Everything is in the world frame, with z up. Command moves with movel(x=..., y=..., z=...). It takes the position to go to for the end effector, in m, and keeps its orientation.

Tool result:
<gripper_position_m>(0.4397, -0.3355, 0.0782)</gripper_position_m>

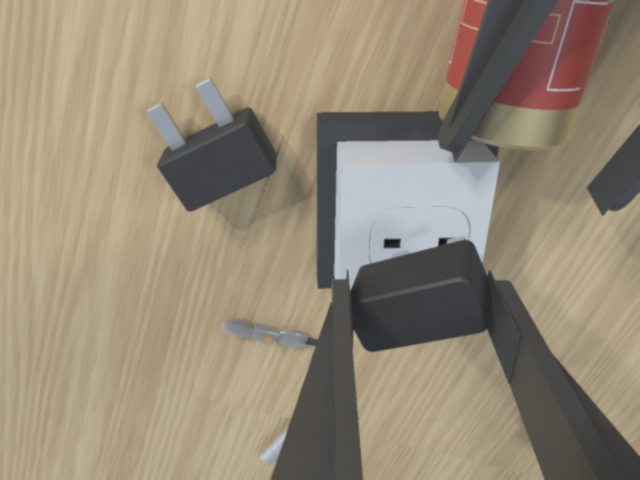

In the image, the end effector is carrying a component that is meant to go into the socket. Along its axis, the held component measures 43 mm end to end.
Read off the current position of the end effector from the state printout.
(0.4397, -0.3355, 0.0782)
